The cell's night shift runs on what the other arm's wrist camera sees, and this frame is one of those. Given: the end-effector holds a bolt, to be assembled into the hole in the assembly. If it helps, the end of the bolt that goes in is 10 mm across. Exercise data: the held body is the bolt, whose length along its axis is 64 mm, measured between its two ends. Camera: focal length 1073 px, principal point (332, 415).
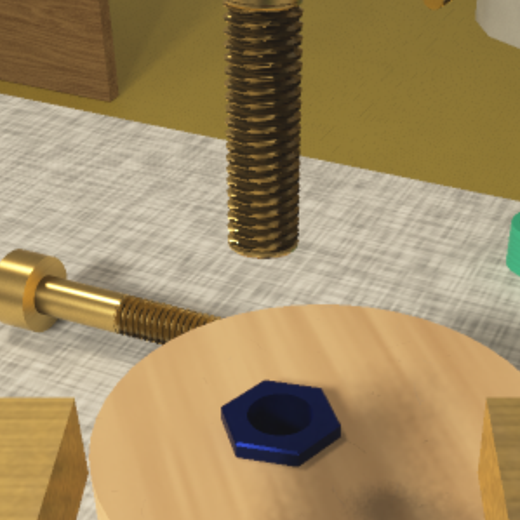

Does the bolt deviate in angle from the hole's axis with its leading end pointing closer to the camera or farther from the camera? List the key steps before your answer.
If it were straight, the bolt would be seen about 60° from end-on
It's seen about 66° from end-on
Its top leans 66 - 60 = 6° farther from the camera, so its leading end points closer to the camera
Final answer: Closer
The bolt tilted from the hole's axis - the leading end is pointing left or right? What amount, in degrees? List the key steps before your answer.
Leading end at (263, 244)
20 mm back along its center line: (263, 99)
If it were straight, that would be at (260, 104)
The difference has a component of 3.2 px right
At about 7.95 px/mm, that's 3.2 / 7.95 = 0.4 mm
Its top leans asin(0.4 / 20) = 1° that way, so its leading end points left
Final answer: 1° left
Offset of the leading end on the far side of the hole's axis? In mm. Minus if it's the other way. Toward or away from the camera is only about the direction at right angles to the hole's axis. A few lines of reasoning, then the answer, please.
Leading end at (263, 244), hole at (280, 414)
Gap along the axis ≈ 35.3 mm
Pushed straight in, it lands at (267, 440)
Its miss has a component of 26.5 px closer to the camera
Scale that way ≈ 3.99 px/mm
Offset = 26.5 / 3.99 = 6.6 mm
Final answer: -6.6
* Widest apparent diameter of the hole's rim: 66 px
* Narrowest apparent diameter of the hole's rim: 41 px
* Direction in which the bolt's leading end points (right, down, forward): [-0.04, 0.83, 0.55]
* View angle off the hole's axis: 51°
